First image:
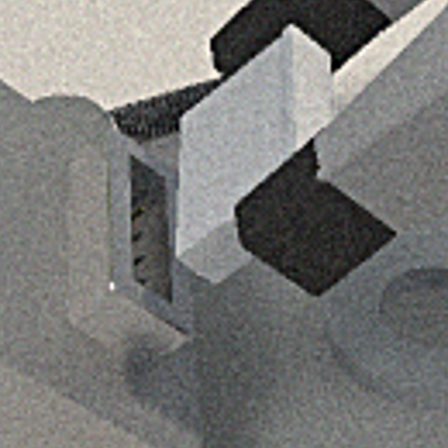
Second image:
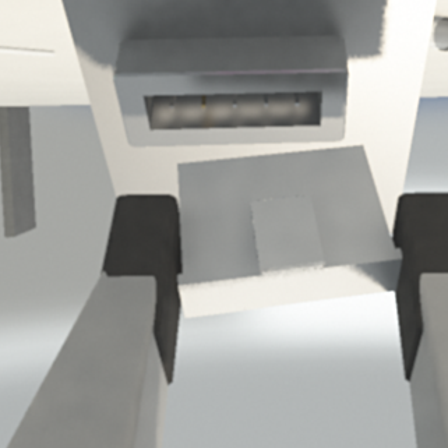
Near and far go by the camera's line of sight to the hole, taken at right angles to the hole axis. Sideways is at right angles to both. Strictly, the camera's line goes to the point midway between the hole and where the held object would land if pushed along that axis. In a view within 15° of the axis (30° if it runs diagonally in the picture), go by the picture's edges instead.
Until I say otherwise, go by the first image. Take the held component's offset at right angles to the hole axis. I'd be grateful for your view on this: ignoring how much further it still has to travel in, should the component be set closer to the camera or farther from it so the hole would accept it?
farther
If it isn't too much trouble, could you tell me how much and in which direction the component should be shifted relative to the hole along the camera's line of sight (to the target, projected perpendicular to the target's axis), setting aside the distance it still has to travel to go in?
7.0 mm away from the camera
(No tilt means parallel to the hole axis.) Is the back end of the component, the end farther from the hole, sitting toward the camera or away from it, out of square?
Toward the camera
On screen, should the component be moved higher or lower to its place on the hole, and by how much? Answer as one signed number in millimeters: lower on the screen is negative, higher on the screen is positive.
+1.5 mm
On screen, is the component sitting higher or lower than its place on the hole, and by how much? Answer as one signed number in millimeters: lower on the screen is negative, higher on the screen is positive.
-1.5 mm
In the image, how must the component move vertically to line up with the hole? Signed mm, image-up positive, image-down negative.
+1.5 mm
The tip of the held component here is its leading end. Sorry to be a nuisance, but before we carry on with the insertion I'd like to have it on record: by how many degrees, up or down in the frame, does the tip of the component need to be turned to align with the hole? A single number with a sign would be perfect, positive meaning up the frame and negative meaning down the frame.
-3°
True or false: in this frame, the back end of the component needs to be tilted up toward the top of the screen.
True
